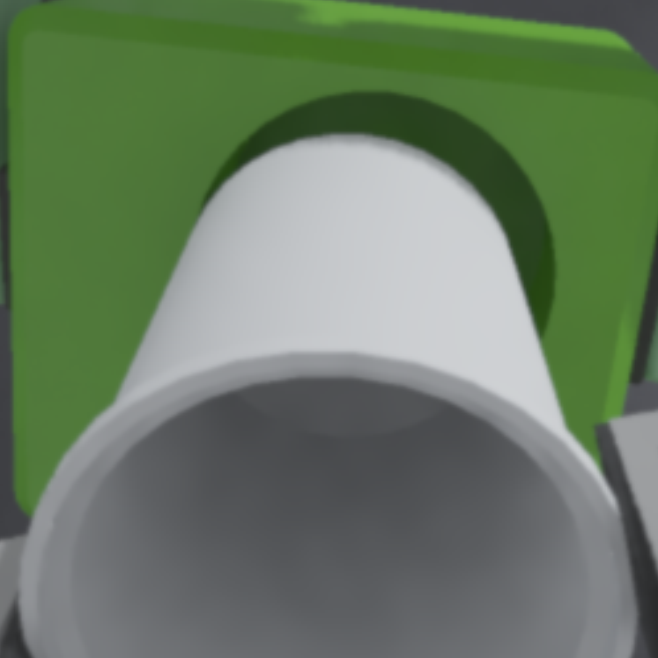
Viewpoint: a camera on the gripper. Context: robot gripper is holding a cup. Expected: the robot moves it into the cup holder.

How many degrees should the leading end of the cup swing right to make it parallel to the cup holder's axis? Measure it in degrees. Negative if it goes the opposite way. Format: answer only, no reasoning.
5
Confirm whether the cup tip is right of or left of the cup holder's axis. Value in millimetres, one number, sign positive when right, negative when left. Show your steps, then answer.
Leading end at (348, 297), cup holder at (371, 277)
Gap along the axis ≈ 5.3 mm
Pushed straight in, it lands at (353, 281)
Its miss has a component of 16.5 px left
Scale that way ≈ 10.3 px/mm
Offset = 16.5 / 10.3 = 1.6 mm
Answer: -1.6
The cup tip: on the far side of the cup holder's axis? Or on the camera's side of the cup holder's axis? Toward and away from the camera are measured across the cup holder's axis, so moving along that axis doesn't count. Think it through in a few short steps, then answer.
Leading end at (348, 297), cup holder at (371, 277)
Gap along the axis ≈ 5.3 mm
Pushed straight in, it lands at (353, 281)
Its miss has a component of 8.4 px away from the camera
Scale that way ≈ 9.88 px/mm
Offset = 8.4 / 9.88 = 0.9 mm
Answer: Far side
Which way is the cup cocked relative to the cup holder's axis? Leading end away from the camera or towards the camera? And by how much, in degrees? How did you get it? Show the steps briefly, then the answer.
If it were straight, the cup would be seen about 18° from end-on
It's seen about 24° from end-on
Its back end leans 24 - 18 = 6° away from the camera, so its leading end points towards the camera
Answer: 6 degrees towards
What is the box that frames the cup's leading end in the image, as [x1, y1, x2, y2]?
[183, 135, 514, 440]
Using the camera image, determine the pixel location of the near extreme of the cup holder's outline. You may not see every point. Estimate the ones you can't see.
(422, 98)
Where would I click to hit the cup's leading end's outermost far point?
(309, 435)
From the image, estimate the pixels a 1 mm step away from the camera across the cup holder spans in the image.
9.9
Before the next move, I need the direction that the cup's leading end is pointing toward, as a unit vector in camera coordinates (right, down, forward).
[0.00, -0.48, 0.88]
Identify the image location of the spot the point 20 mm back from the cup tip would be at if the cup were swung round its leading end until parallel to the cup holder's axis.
(325, 374)
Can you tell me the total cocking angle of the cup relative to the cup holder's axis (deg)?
7
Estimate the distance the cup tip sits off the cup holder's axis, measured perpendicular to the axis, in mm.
1.8
